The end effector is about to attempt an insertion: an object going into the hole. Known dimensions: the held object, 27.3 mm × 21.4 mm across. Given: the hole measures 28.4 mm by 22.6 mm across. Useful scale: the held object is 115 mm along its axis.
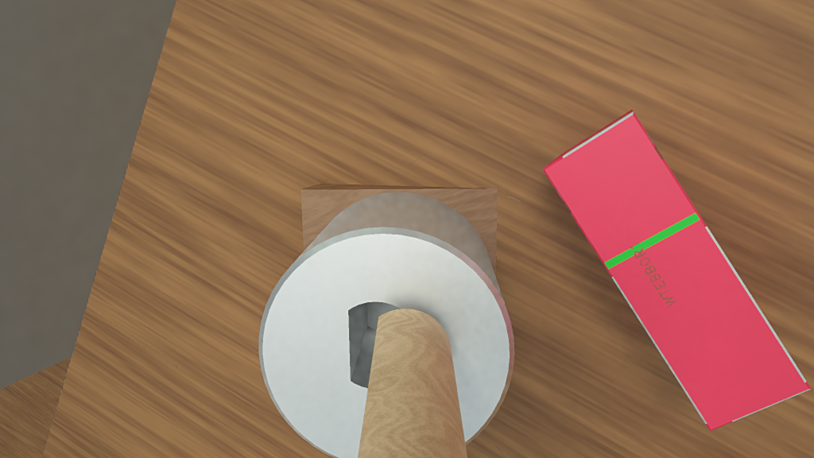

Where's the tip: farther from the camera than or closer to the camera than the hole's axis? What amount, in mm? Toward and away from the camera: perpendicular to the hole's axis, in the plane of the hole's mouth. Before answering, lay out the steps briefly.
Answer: Tip at [405, 352], hole at [376, 346]
Gap along the axis ≈ 5.2 mm
Pushed straight in, it lands at [406, 345]
Its miss has a component of 5.8 px closer to the camera
Scale that way ≈ 3.08 px/mm
Offset = 5.8 / 3.08 = 1.9 mm
So: closer, 1.9 mm
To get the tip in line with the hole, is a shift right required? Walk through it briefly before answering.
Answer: Tip at [405, 352], hole at [376, 346]
Gap along the axis ≈ 5.2 mm
Pushed straight in, it lands at [406, 345]
Its miss has a component of 29.3 px right
Scale that way ≈ 3.26 px/mm
Offset = 29.3 / 3.26 = 9.0 mm
So: no
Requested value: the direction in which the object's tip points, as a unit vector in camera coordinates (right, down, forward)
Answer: [0.01, -0.21, 0.98]
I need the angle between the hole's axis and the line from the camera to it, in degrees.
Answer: 22°
